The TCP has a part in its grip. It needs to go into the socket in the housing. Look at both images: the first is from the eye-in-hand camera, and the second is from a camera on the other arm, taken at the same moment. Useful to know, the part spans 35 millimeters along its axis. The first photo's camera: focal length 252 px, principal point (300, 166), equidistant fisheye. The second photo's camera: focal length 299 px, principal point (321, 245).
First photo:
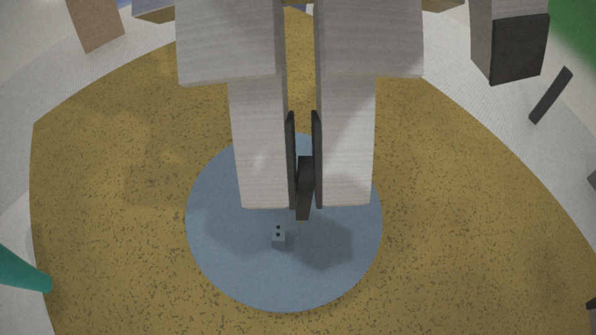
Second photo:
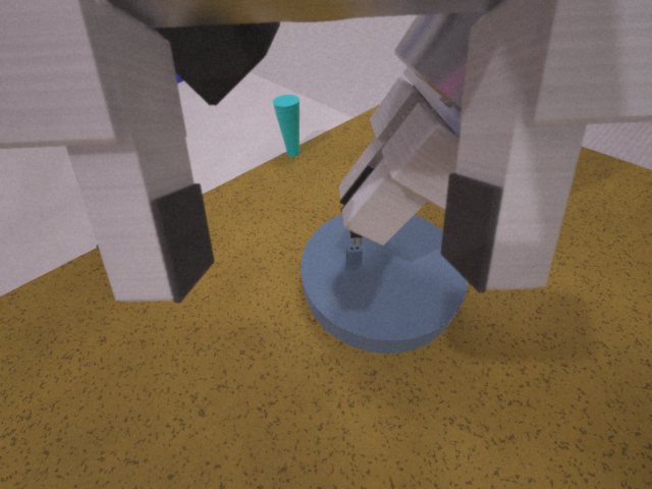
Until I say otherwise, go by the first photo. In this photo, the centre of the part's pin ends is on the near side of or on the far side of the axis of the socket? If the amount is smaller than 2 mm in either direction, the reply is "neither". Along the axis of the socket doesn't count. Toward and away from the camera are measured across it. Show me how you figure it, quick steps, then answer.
The first photo: leading end at (300, 218), socket at (278, 230)
The second photo: leading end at (357, 244), socket at (354, 248)
Let g be the gap along the axis, d the offset away from the first photo's camera, and s the offset to the right in the first photo
s ≈ 8.8 mm
In the first photo it looks 4.4 mm out along the axis: 0.34 g + 0.93 d - 0.11 s = 4.4
In the second photo it looks 2.1 mm out along the axis: 0.65 g + 0.05 d - 0.76 s = 2.1
Solving: g = 13.5 mm, d = 0.9 mm
Answer: neither
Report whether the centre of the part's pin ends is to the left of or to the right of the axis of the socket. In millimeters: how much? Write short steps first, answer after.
Leading end at (300, 218), socket at (278, 230)
Gap along the axis ≈ 13.6 mm
Pushed straight in, it lands at (298, 230)
Its miss has a component of 20.3 px right
Scale that way ≈ 2.3 px/mm
Offset = 20.3 / 2.3 = 8.8 mm
Answer: Right, 8.8 mm
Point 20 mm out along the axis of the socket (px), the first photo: (277, 212)
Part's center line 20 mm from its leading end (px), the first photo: (303, 194)
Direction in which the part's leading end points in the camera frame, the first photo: [-0.04, 0.57, 0.82]
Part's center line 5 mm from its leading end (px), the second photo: (357, 238)
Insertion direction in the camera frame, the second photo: [0.05, 0.65, 0.76]
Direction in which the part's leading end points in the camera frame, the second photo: [0.05, 0.67, 0.74]
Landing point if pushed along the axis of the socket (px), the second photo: (356, 259)
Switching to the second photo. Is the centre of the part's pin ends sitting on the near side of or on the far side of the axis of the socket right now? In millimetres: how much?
Near side, 8.8 mm
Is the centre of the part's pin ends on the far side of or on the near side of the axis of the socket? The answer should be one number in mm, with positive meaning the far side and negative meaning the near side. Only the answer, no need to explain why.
-8.8
